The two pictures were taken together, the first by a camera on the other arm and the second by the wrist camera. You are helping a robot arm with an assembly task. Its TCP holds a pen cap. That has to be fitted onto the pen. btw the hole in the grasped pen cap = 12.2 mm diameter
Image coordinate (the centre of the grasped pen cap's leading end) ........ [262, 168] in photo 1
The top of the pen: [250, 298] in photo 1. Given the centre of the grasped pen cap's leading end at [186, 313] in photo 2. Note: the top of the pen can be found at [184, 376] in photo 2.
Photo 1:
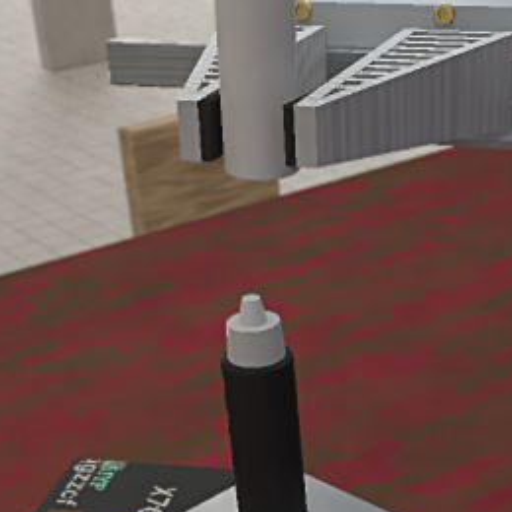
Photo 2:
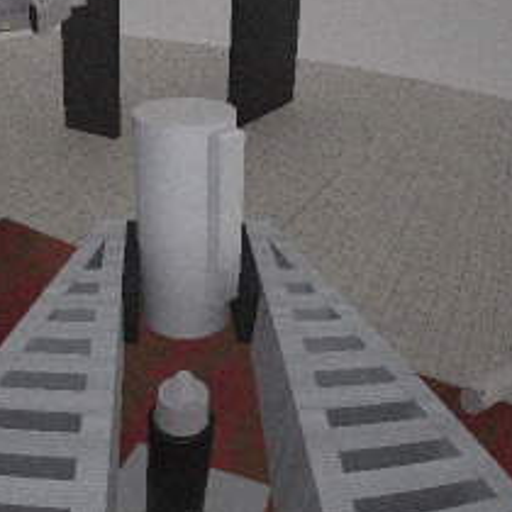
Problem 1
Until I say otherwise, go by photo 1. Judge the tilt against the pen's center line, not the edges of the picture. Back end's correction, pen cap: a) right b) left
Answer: b
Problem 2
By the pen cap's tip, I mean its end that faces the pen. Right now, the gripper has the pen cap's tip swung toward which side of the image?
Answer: Left
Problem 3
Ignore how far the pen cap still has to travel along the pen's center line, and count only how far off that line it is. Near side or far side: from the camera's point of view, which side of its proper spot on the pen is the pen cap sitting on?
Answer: Far side
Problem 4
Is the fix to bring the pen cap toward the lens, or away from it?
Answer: Toward the lens, 8.0 mm.
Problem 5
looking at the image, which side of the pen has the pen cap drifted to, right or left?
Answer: right
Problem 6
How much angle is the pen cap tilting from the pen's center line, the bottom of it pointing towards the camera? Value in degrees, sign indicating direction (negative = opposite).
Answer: -1.0
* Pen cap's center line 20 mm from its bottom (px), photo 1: [257, 62]
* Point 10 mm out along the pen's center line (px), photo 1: [245, 249]
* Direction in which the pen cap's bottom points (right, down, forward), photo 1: [-0.01, 0.83, 0.55]
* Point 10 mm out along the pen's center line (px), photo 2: [186, 338]
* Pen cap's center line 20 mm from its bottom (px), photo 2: [185, 203]
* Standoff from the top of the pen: 22.9 mm
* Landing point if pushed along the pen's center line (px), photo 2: [180, 408]
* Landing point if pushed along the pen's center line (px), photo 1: [273, 280]
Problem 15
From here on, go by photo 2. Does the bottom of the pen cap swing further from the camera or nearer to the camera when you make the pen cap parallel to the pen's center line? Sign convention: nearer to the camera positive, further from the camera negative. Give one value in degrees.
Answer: 0.3
